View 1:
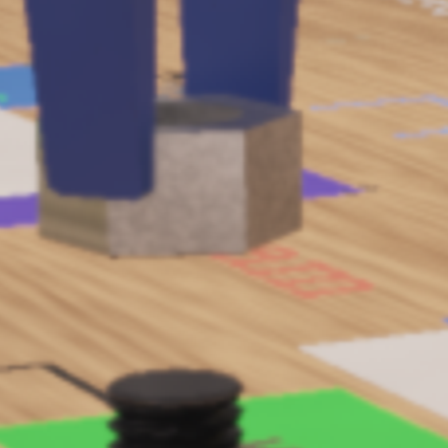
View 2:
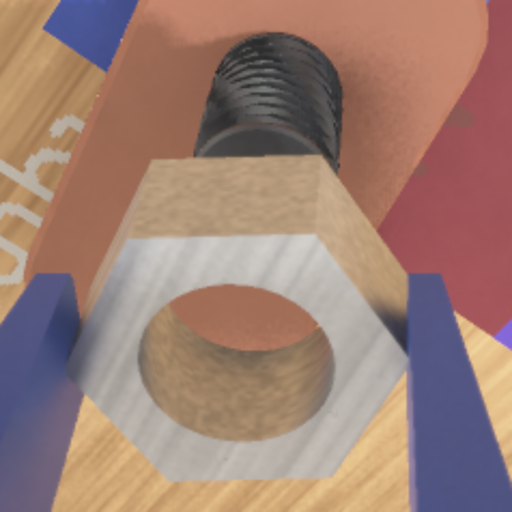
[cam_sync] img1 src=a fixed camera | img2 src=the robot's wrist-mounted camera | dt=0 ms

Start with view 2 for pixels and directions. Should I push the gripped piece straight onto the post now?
Yes. It's lined up and straight, so push it straight on.
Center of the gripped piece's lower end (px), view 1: [171, 234]
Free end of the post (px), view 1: [174, 382]
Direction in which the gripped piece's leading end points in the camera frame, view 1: [0.02, 0.99, 0.13]
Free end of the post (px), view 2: [262, 192]
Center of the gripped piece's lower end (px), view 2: [249, 279]
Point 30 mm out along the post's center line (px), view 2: [235, 365]
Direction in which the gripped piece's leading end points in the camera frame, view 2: [0.00, -0.59, 0.81]
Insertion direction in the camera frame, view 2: [0.00, -0.59, 0.81]
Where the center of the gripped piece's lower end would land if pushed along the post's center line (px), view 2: [263, 191]
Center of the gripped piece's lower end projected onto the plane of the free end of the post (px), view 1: [174, 382]
